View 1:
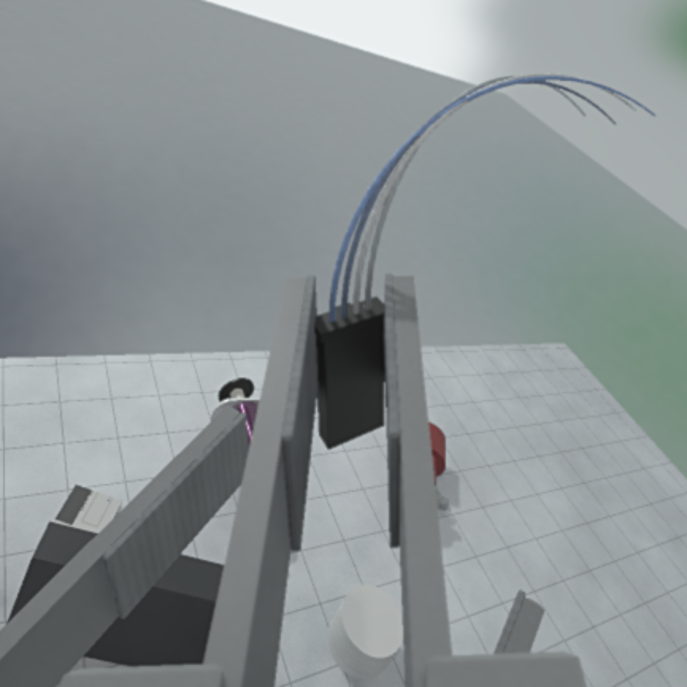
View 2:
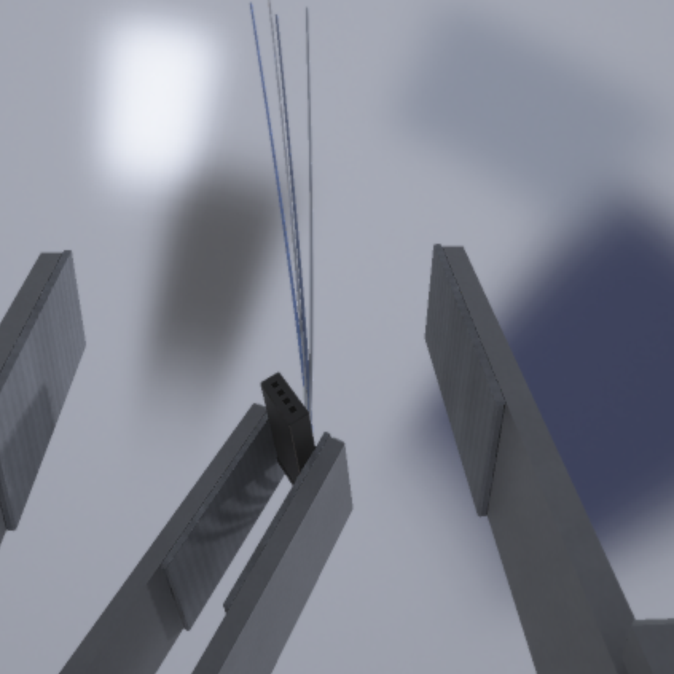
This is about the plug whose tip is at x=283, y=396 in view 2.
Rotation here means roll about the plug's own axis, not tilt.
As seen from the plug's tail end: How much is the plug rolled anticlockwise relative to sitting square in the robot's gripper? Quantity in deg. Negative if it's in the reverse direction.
28
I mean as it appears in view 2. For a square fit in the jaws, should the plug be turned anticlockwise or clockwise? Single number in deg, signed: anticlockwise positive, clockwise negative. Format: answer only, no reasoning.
28
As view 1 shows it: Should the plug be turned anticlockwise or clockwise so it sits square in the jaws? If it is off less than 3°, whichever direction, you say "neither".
clockwise
